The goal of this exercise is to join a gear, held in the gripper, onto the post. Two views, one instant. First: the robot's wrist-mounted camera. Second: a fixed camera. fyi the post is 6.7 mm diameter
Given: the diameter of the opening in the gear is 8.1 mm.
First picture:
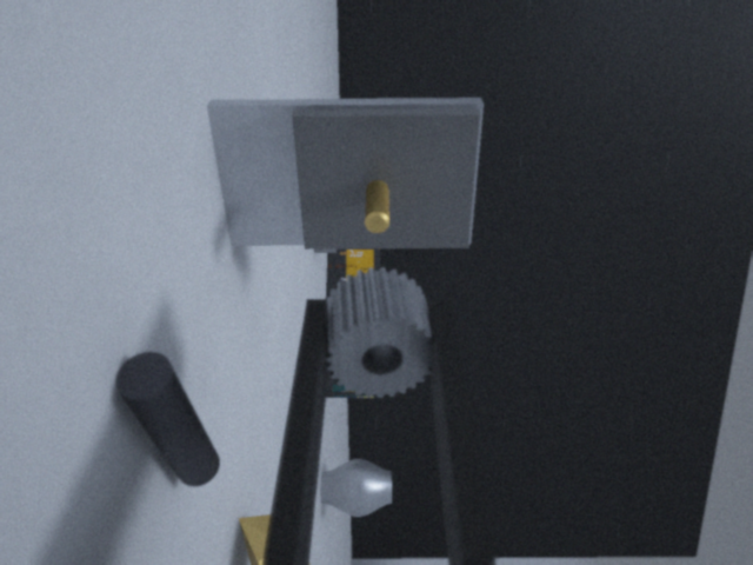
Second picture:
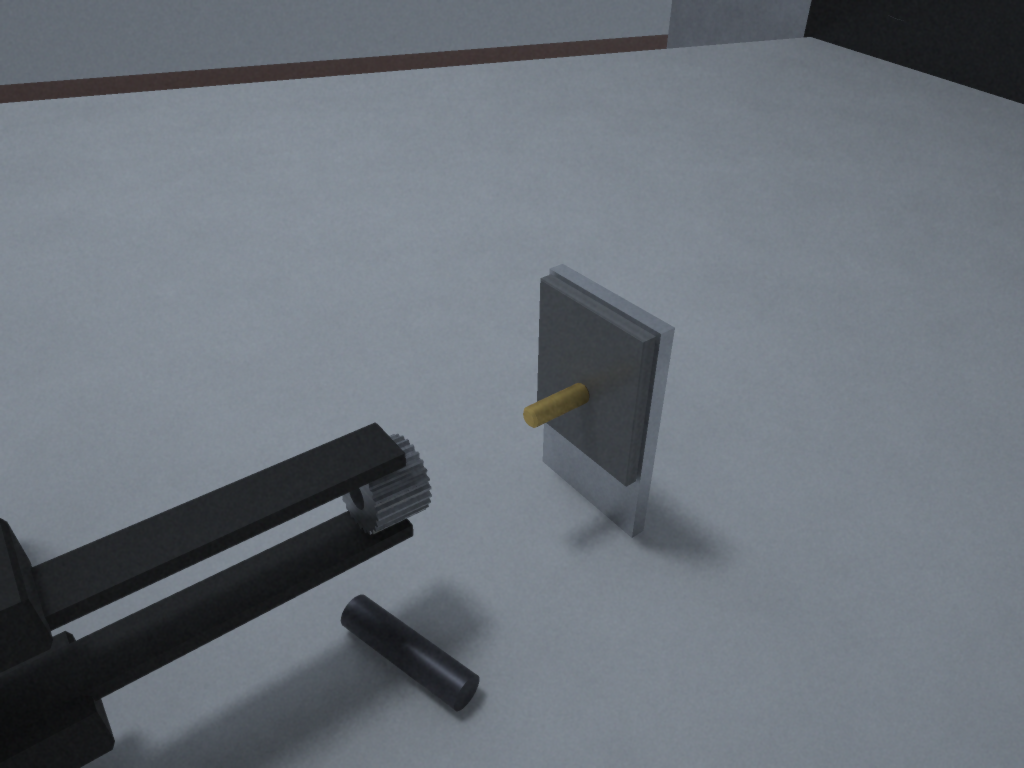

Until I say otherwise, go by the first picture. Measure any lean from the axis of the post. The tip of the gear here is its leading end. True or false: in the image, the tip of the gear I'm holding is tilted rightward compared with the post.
False
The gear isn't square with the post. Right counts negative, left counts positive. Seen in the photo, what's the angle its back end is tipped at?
-5°
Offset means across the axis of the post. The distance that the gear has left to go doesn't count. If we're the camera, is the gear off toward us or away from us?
toward us
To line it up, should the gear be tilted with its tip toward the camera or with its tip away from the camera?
Tilt it 2° with its tip away from the camera.
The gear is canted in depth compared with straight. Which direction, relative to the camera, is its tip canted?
Toward the camera
